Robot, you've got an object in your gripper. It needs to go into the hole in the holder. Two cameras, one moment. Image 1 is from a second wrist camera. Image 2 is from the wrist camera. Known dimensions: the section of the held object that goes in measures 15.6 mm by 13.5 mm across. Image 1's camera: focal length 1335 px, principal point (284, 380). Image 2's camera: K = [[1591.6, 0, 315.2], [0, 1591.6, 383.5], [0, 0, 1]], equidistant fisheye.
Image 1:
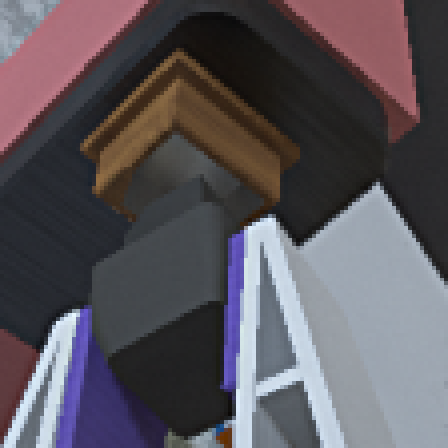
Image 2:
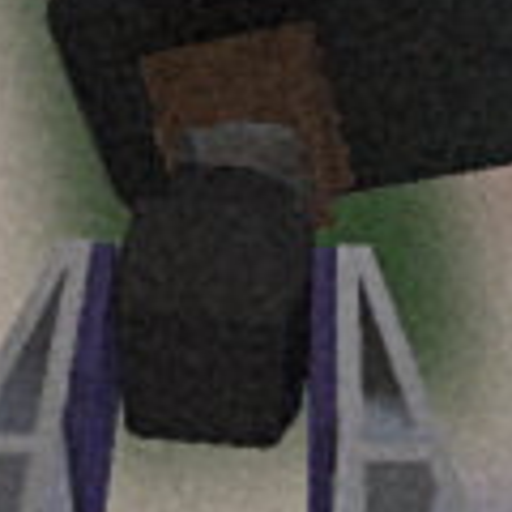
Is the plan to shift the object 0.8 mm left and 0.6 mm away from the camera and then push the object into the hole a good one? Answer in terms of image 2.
No. That move goes the wrong way. Tilt the object's tail end 5° right, pivoting on its tip. Turn it 15° counterclockwise, as seen from its tail end. Move the object 0.8 mm right and 0.6 mm away from the camera. Then push it straight in.
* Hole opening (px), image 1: (186, 198)
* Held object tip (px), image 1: (190, 239)
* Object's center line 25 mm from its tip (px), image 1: (199, 363)
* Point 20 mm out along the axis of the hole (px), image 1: (178, 291)
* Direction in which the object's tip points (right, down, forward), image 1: [-0.09, -0.66, 0.74]
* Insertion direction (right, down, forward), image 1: [0.00, -0.68, 0.73]
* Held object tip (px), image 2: (236, 223)
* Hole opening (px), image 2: (246, 179)
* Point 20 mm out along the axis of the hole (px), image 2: (239, 290)
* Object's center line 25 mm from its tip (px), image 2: (203, 370)
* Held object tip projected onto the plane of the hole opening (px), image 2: (240, 175)
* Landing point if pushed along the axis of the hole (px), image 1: (194, 199)
